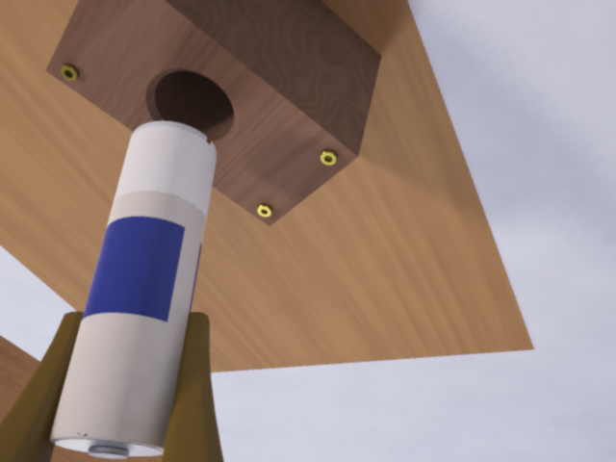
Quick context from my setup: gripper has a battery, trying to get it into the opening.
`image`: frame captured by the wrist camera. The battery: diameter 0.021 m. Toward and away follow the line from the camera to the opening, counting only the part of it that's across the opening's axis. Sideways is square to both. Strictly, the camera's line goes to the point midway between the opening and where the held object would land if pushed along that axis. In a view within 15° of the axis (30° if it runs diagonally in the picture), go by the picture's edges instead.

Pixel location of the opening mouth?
(192, 111)
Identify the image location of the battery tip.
(174, 148)
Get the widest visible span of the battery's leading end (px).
88 px
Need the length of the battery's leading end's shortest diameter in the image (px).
50 px
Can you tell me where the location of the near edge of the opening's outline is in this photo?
(208, 83)
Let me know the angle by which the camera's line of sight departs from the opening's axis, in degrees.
42°
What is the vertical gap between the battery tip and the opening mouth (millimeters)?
14.1 mm
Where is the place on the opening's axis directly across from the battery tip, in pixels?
(172, 144)
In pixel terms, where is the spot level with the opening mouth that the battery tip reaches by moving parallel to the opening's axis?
(194, 115)
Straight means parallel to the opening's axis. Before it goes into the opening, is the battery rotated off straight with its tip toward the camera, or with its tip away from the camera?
It's rotated with its tip toward the camera.
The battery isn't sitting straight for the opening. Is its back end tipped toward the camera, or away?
Away
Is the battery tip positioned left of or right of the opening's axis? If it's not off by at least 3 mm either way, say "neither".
neither
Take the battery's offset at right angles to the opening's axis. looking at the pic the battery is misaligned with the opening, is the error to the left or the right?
to the right
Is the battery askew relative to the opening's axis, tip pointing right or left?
left
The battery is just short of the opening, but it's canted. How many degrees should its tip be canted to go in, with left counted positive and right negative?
-14°
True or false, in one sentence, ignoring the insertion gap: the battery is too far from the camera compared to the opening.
True, it is too far from the camera.
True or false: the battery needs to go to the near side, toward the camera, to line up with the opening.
True
